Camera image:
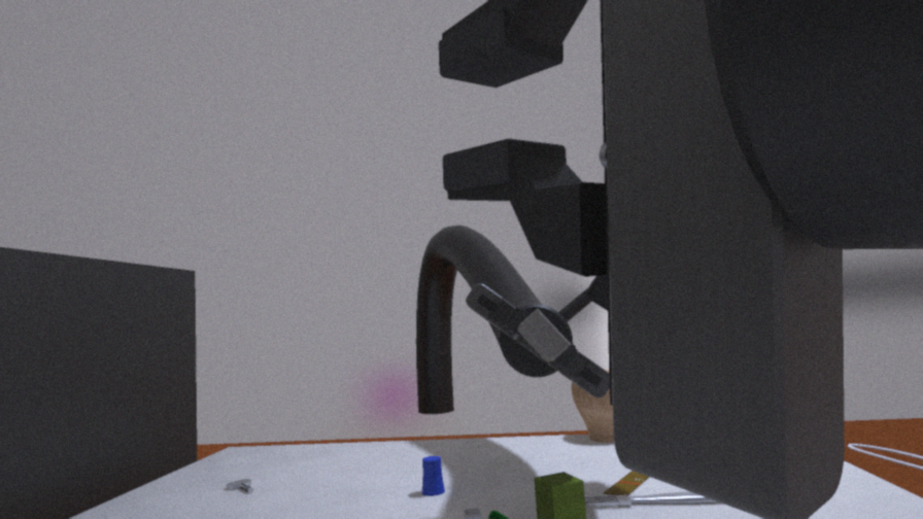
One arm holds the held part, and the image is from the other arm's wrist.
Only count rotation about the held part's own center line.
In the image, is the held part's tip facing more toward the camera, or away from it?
Toward

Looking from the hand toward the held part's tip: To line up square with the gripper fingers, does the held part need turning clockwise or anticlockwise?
Clockwise

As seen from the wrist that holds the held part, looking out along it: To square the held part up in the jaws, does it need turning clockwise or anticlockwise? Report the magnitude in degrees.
Clockwise, 12°
